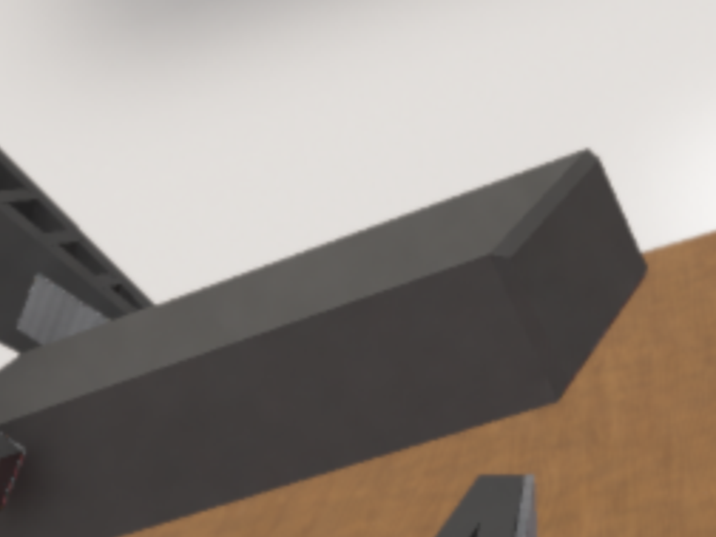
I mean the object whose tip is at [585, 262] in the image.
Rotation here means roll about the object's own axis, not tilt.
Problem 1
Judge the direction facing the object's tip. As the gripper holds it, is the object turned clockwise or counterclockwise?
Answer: counterclockwise
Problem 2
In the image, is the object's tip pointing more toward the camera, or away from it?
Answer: toward
